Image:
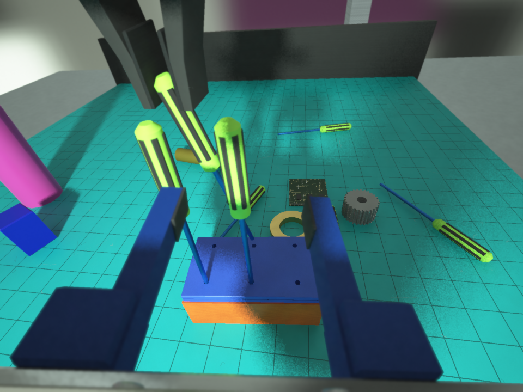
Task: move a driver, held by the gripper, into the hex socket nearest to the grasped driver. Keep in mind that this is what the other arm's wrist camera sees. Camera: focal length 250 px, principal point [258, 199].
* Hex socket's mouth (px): [253, 245]
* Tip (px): [252, 238]
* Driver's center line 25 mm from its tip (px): [242, 219]
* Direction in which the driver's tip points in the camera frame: [0.29, 0.67, 0.68]
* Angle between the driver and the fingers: 13 degrees
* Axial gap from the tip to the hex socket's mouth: 12 mm
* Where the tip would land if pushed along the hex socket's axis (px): [253, 248]
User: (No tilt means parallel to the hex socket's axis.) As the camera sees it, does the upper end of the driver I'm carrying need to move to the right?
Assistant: Yes
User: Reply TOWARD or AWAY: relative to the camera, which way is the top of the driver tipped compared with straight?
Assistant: TOWARD
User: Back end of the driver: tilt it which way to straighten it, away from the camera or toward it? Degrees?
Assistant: Away from the camera, 2°
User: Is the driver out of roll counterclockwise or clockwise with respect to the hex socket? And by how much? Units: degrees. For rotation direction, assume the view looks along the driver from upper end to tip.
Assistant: Can't tell exactly from this view: somewhere between 37 degrees clockwise and 31 degrees counterclockwise. A closer look or another angle would help.
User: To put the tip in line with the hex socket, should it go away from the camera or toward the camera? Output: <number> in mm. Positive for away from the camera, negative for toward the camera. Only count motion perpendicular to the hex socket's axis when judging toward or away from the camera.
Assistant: 3
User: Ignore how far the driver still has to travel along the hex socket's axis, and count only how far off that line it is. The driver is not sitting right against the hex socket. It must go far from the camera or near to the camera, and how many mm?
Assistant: Far from the camera, by 3 mm.
